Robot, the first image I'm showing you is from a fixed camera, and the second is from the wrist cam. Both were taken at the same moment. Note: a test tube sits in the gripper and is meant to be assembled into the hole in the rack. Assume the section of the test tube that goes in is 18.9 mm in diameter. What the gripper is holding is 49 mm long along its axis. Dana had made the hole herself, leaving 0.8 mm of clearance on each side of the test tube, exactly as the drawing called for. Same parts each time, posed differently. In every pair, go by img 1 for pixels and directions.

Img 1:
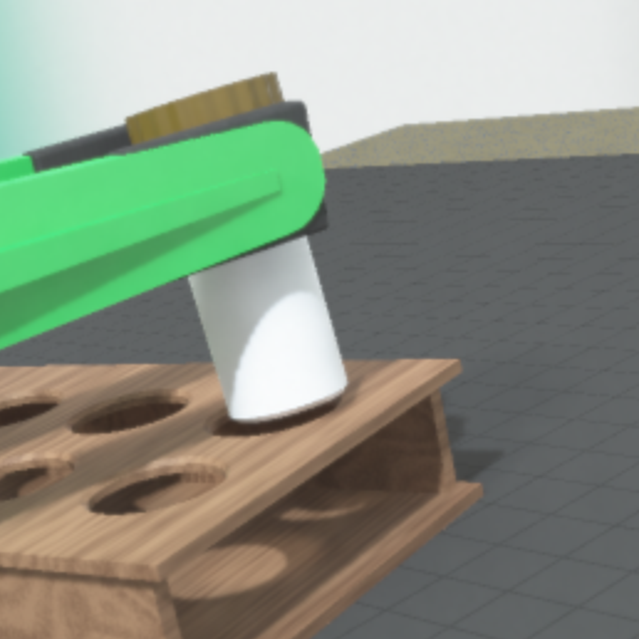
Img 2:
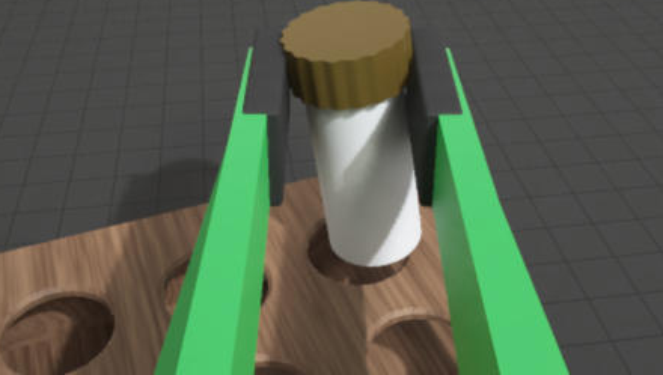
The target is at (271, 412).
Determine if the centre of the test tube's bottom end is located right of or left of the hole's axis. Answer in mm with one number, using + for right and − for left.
3
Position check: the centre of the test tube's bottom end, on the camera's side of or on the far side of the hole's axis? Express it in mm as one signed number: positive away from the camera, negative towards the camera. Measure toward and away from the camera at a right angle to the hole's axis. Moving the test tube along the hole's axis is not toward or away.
-3
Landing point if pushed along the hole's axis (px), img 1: (292, 412)
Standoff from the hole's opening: 1 mm

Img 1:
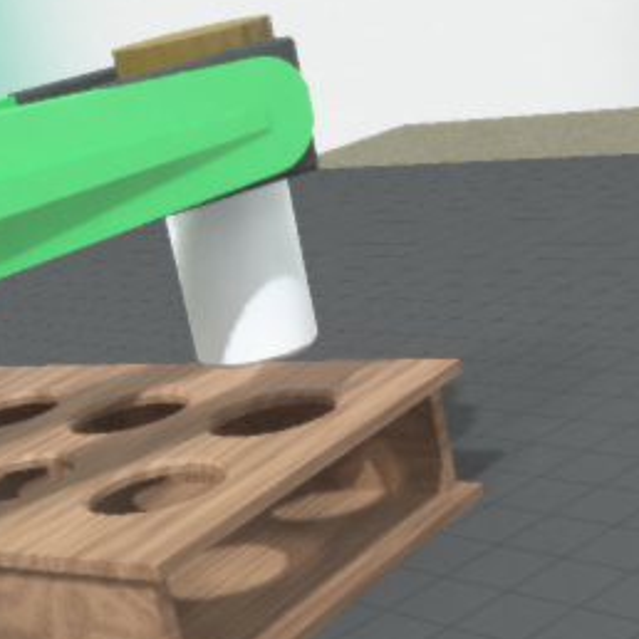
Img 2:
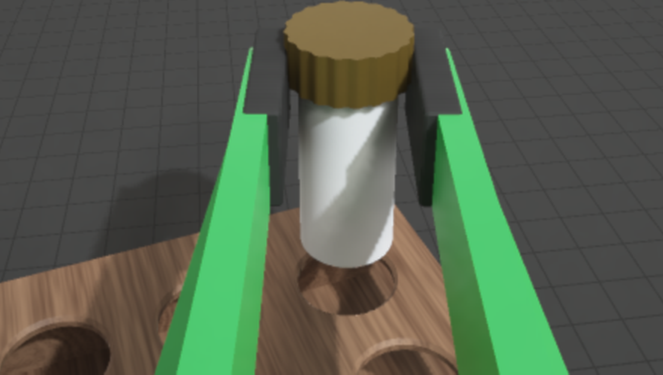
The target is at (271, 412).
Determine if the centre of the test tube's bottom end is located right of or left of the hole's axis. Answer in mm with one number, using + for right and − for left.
0
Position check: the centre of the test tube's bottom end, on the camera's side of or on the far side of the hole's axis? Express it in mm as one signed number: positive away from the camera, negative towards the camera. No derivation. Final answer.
0
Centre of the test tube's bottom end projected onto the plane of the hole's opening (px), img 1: (271, 412)
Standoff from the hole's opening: 10 mm

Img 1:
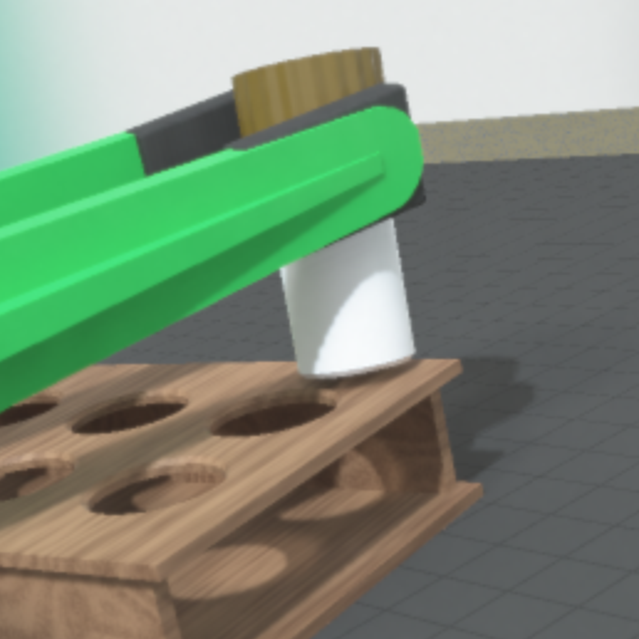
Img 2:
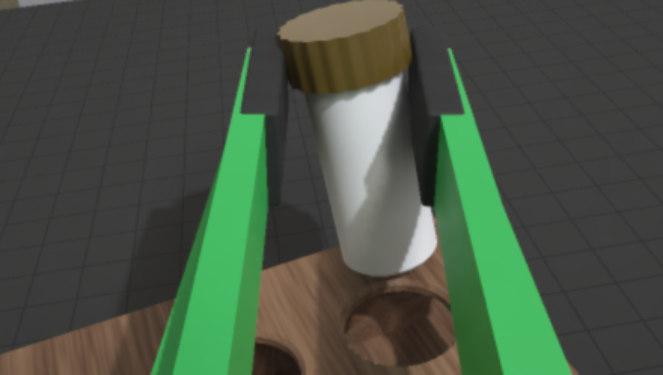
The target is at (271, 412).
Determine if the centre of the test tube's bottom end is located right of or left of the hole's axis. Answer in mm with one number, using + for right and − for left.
15
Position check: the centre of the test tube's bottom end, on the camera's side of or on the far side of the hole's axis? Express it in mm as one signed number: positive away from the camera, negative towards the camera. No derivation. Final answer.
10
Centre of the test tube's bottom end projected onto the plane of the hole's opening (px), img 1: (359, 376)
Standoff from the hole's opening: 2 mm
